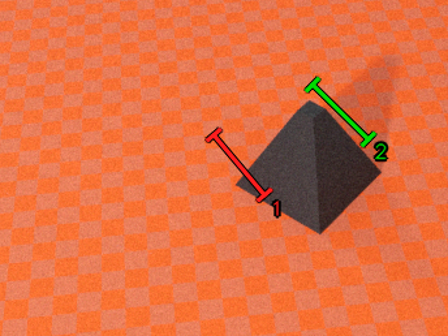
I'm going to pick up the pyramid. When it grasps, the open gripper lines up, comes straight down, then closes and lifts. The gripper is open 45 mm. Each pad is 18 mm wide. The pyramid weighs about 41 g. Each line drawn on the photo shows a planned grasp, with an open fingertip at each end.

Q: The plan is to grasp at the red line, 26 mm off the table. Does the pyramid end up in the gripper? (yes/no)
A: no
